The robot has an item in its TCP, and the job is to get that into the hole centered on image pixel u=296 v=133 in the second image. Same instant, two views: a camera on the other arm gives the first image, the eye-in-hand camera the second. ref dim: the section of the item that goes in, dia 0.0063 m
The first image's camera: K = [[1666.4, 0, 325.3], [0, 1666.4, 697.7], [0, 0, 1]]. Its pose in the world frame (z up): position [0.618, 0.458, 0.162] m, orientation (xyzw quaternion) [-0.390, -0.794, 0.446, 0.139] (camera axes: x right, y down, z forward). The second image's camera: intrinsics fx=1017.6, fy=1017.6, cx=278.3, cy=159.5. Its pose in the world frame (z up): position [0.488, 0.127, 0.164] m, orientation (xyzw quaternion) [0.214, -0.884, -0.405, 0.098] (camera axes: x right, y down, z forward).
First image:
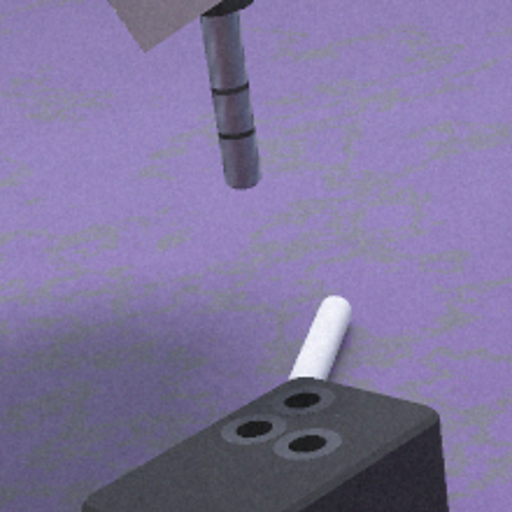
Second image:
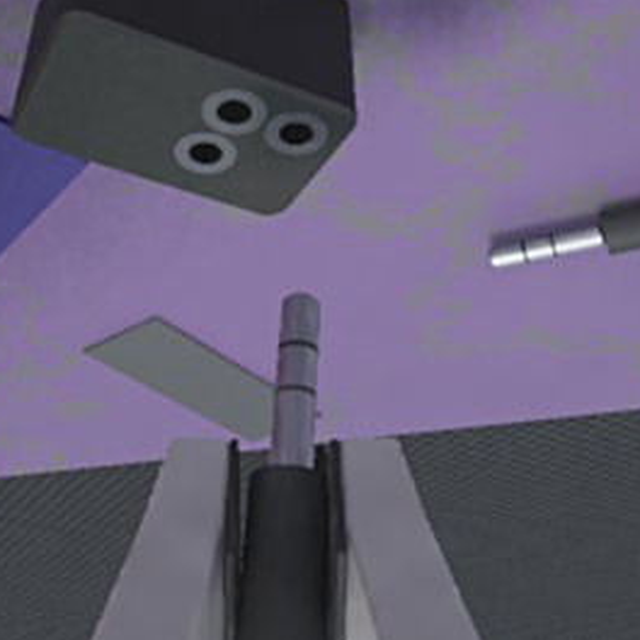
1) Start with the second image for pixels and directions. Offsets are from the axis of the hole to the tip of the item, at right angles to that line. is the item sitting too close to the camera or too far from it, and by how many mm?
too close to the camera, 4.8 mm

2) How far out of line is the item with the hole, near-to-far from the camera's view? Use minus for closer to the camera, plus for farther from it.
-4.8 mm

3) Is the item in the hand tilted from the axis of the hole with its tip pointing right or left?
Right

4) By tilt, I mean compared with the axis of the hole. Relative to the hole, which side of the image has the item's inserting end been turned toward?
Right

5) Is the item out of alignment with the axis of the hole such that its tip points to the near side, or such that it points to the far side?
Near side

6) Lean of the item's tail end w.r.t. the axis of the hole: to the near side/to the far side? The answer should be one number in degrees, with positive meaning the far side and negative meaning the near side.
2
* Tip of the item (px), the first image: (244, 184)
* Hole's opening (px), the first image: (302, 400)
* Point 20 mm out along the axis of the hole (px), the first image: (287, 297)
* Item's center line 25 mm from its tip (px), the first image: (222, 36)
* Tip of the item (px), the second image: (301, 299)
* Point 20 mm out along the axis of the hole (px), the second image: (297, 216)
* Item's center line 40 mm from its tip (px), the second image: (285, 551)
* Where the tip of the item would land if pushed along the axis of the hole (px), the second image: (298, 116)
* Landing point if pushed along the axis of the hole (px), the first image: (278, 400)
